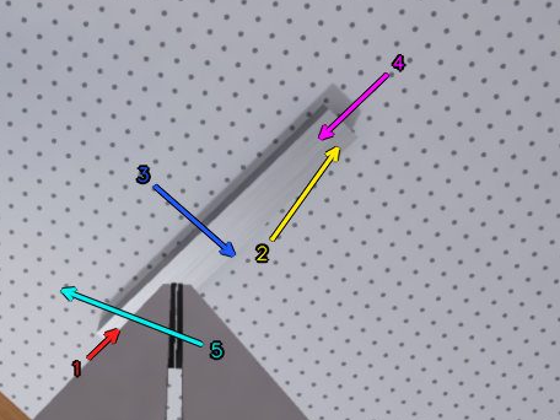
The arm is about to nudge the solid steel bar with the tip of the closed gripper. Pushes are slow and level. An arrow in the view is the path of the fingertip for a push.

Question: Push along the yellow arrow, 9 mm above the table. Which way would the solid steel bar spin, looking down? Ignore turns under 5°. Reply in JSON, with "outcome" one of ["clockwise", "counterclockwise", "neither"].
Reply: {"outcome": "neither"}
